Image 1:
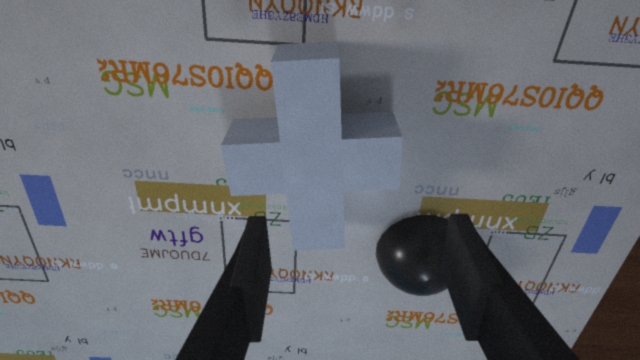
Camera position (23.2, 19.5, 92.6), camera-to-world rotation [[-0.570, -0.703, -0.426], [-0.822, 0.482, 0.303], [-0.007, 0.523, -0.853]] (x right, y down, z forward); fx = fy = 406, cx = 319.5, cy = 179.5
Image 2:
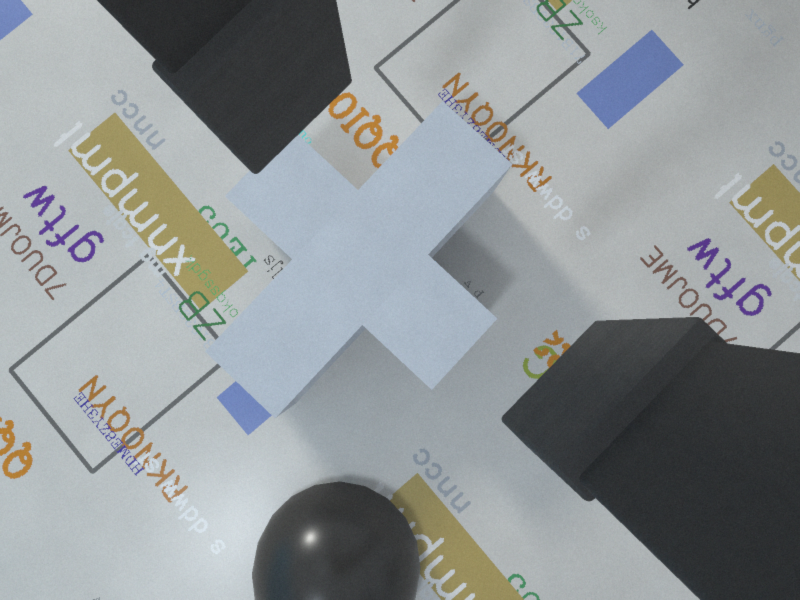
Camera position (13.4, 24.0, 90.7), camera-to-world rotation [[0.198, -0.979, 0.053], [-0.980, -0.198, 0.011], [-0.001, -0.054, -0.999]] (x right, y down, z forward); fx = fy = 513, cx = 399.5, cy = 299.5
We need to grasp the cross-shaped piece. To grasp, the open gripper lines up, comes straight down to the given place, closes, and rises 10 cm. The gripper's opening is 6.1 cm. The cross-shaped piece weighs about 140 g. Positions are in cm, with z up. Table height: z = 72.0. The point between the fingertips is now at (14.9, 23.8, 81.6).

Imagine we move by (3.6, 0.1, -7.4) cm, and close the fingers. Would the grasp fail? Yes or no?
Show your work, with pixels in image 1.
Open fingertips: (237, 92) and (367, 90)
Their height above the table: 2.2 cm
Way in: clear.
The fingers overlap it by 0.9 cm from their tips.
Width at the pads: 3.0 cm
Once gripped, the pads press on it head-on.
Weight: about 140 g
Center of mass: (313, 152), 3.6 cm horizontally from the middle of where it's gripped
The pads can hold that.
Answer: No

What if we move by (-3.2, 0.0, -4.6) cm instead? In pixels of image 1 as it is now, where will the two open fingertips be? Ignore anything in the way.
(321, 222) and (448, 221)

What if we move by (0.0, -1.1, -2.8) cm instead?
(299, 185) and (453, 183)
